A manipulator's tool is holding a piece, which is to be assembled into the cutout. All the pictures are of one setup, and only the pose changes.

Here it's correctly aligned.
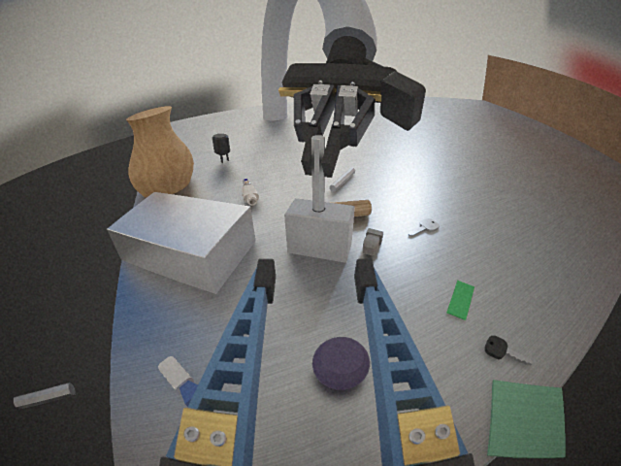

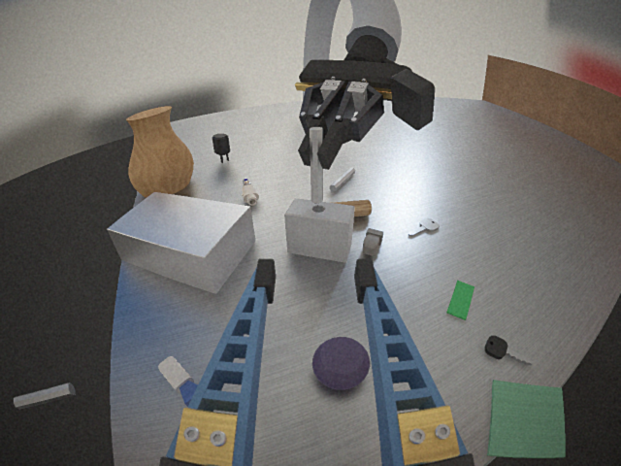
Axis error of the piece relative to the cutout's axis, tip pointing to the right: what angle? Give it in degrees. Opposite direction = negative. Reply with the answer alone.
0
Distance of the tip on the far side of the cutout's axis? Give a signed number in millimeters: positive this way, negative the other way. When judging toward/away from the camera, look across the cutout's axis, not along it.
5.3
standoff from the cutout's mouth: 5.4 mm

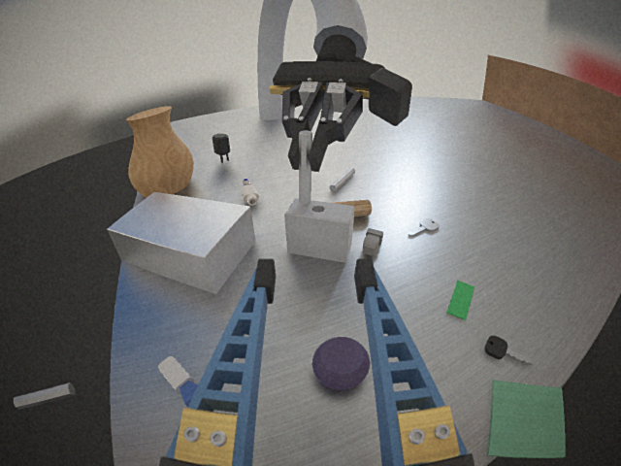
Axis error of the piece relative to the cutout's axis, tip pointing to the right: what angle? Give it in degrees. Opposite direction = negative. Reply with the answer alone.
-2
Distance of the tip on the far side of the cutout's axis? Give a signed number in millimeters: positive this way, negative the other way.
8.3
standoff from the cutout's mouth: 2.1 mm

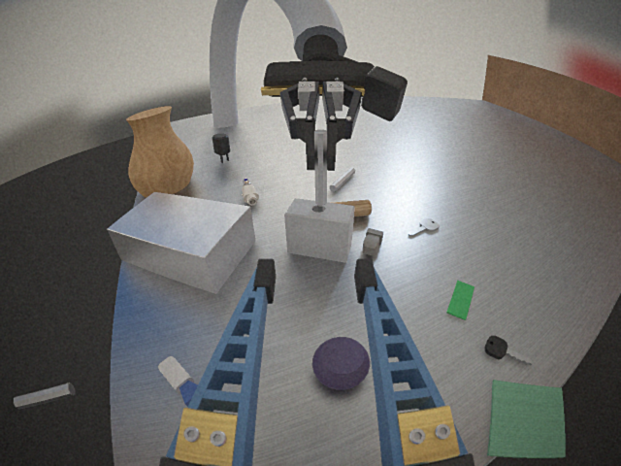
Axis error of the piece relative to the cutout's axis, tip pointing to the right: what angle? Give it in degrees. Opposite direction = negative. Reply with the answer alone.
0
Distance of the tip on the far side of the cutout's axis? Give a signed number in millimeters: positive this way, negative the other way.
4.0
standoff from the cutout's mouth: 4.1 mm

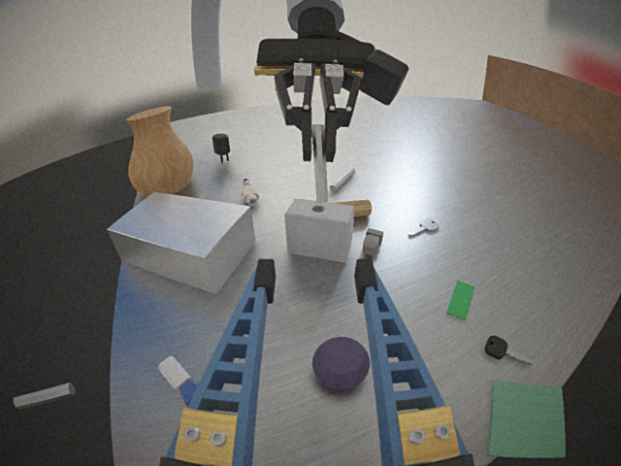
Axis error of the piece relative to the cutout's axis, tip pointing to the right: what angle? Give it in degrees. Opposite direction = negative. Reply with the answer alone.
3
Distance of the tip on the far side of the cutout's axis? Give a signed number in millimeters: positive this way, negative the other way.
-2.8
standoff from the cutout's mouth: 9.7 mm

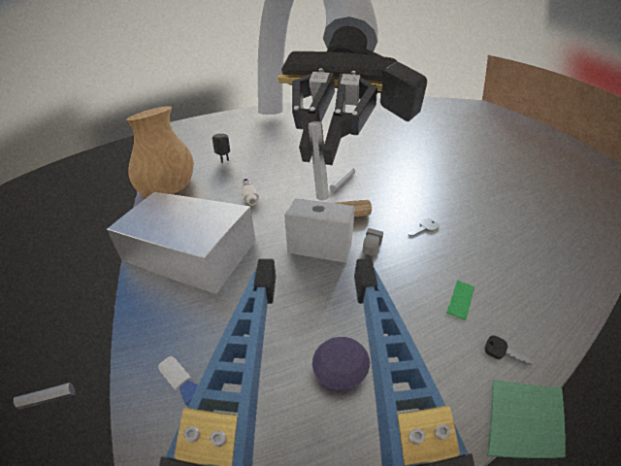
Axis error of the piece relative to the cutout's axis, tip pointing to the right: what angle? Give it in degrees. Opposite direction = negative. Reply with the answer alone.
5
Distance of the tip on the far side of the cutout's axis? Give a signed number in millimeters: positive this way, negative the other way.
-1.2
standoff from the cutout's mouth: 12.5 mm
